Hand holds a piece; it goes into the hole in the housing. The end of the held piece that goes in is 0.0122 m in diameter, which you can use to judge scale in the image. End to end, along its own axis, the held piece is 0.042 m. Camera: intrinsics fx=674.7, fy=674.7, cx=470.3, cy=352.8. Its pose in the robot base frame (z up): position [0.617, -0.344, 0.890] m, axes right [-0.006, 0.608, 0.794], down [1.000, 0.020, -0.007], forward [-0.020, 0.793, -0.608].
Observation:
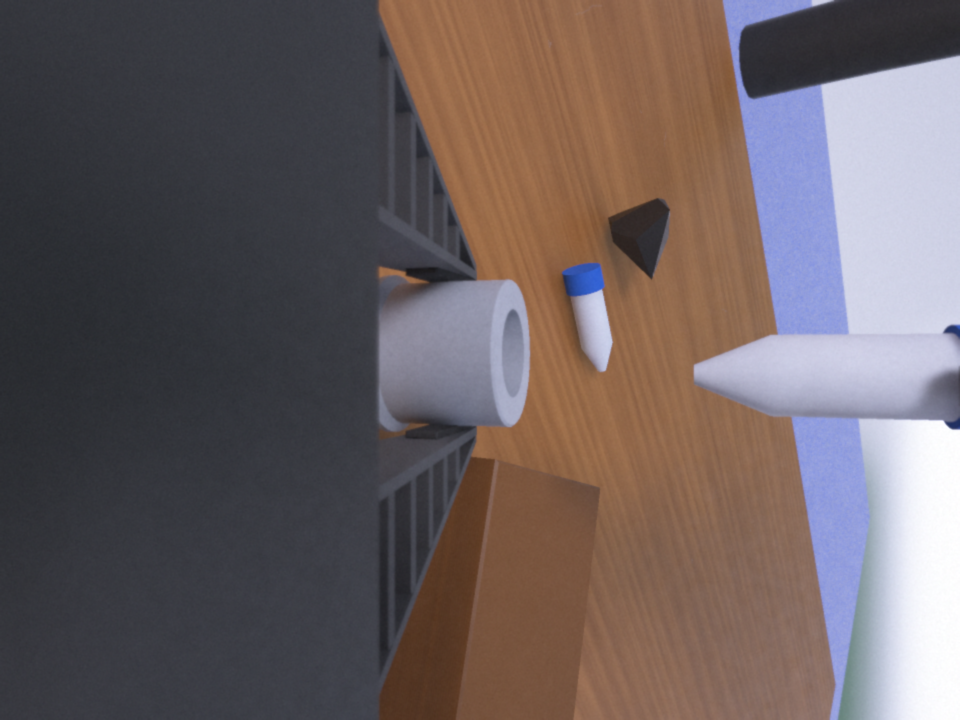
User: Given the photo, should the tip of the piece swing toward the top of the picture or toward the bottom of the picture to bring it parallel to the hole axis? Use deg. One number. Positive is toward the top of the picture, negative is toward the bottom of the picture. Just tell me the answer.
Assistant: -0.1
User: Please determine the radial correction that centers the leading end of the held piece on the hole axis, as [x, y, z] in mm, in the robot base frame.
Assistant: [-3.3, 0.0, 0.0]
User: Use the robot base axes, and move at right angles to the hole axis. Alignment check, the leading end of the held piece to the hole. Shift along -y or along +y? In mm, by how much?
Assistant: 0.0 mm
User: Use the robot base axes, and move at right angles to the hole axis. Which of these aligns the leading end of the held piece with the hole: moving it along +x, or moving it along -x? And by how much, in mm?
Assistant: -x, 3.3 mm
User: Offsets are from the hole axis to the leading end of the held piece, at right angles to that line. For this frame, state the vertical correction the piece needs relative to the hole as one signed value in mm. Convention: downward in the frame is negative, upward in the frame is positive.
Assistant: +3.3 mm
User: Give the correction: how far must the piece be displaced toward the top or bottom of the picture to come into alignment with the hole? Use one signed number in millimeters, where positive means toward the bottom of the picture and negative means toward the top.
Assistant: -3.3 mm
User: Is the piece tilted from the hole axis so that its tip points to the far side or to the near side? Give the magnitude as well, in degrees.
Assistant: Far side, 1.3°
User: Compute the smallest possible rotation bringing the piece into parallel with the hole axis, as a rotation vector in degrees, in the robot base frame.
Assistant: [-1, 0, 0]
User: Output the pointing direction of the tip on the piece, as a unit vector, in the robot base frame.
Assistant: [0.00, -0.31, -0.95]
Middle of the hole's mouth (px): (513,353)
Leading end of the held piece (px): (694,374)
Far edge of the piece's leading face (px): (694,374)
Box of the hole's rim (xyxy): [501, 309, 523, 397]
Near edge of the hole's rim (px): (501,352)
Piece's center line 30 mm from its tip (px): (919,376)
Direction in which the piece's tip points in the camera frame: [-0.94, 0.00, 0.33]
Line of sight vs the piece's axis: 88.9°
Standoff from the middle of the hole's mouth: 28.9 mm
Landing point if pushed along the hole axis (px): (513,372)
